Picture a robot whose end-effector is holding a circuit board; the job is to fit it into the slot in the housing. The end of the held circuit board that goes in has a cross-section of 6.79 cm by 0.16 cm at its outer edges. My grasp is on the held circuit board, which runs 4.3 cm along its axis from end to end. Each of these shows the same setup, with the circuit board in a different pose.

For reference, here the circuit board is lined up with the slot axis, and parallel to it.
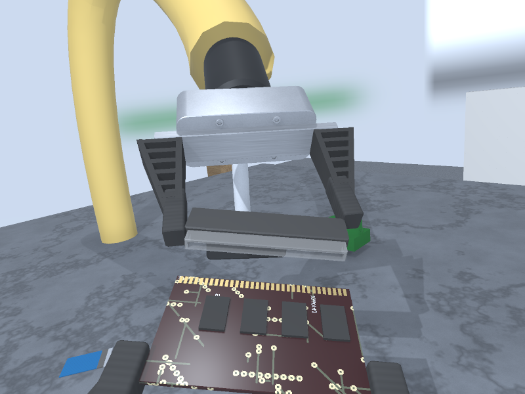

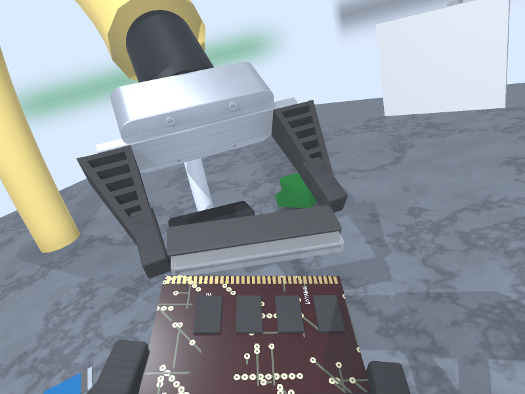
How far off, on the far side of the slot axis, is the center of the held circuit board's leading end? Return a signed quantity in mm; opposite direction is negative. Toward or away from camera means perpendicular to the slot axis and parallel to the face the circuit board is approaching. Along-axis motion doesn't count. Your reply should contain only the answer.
-2.1
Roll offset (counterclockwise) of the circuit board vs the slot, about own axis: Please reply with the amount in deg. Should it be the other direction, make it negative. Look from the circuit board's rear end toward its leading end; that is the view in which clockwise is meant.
-4.0
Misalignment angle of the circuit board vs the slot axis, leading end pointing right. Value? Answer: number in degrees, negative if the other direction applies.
8.6
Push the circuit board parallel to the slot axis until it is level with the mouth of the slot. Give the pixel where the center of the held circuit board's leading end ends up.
(249, 259)

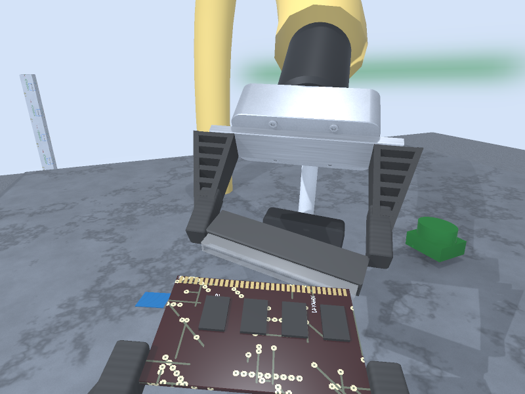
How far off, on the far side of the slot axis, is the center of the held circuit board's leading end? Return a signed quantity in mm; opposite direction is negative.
-8.9
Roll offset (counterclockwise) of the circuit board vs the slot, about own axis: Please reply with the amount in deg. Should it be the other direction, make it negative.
0.0
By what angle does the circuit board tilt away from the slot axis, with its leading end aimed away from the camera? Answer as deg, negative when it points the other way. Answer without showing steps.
13.3
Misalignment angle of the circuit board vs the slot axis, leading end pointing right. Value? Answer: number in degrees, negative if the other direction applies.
-17.5
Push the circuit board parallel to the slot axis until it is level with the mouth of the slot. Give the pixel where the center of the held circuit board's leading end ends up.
(275, 260)

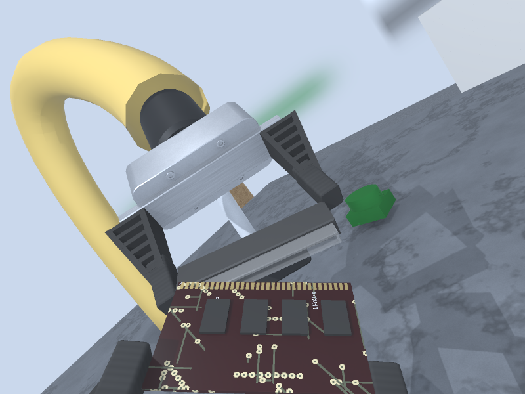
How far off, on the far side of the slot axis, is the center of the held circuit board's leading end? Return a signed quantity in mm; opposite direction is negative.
-0.2
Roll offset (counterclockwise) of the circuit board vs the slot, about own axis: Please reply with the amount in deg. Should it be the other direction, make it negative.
-21.7
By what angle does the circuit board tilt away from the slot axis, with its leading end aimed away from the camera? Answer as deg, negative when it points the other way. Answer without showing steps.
-3.0
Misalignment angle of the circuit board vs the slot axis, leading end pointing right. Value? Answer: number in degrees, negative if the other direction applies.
11.3
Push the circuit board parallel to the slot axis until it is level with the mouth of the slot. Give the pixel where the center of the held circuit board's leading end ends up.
(261, 272)

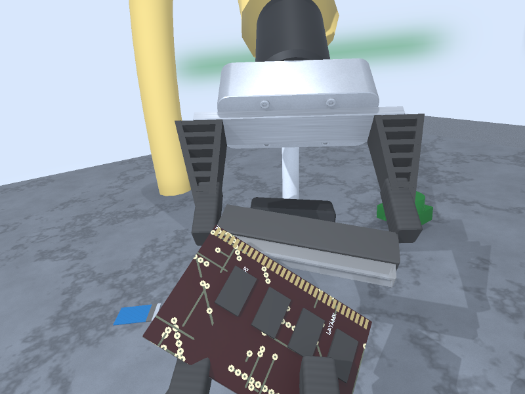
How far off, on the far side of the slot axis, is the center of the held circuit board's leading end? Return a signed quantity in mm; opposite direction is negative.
-5.4
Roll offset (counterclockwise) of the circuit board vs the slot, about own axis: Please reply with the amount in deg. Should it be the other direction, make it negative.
-24.1
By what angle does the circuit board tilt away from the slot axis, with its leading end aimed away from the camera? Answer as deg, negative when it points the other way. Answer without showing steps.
-11.2
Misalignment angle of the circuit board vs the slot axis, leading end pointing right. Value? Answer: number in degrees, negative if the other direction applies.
11.3
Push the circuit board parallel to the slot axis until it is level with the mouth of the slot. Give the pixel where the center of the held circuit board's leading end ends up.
(297, 255)

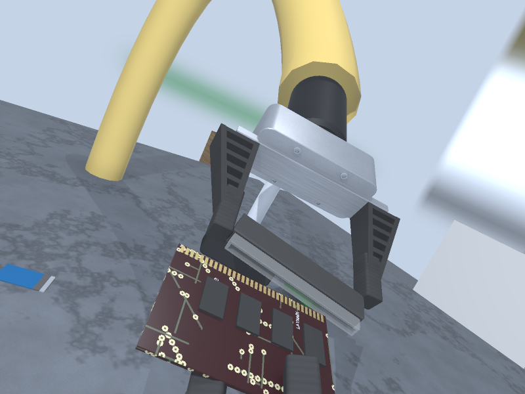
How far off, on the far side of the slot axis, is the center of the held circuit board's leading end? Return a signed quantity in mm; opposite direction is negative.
-13.0
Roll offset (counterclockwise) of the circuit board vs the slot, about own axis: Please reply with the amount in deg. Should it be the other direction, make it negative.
-0.8
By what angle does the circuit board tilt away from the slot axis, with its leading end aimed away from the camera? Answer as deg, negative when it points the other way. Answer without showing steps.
-4.4
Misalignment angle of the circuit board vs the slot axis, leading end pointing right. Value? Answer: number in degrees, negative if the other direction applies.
-11.9
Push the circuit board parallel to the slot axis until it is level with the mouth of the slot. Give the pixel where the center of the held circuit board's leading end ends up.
(266, 255)

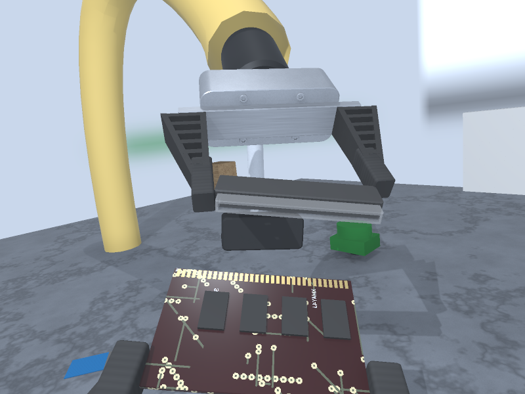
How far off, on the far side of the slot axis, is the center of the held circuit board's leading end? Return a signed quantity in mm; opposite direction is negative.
13.4
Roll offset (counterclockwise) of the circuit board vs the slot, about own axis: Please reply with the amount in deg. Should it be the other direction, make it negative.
0.0
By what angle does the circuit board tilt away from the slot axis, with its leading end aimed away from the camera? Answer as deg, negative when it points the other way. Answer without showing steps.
-12.2
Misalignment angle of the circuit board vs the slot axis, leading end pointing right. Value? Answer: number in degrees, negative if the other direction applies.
0.4
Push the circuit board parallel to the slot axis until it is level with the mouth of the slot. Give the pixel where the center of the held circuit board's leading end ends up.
(265, 238)

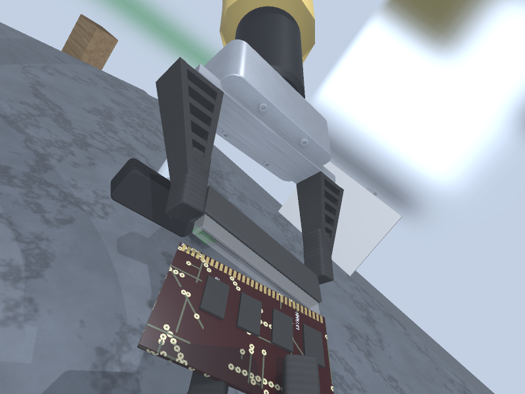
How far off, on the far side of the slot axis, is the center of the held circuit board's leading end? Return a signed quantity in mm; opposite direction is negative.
-3.4
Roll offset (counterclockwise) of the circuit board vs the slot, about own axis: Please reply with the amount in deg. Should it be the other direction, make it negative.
14.7
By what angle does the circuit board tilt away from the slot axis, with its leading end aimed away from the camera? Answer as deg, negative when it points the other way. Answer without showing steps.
4.6
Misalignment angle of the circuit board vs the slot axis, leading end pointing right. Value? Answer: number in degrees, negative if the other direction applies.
3.8
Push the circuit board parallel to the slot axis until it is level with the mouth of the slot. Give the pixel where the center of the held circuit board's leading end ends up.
(256, 273)
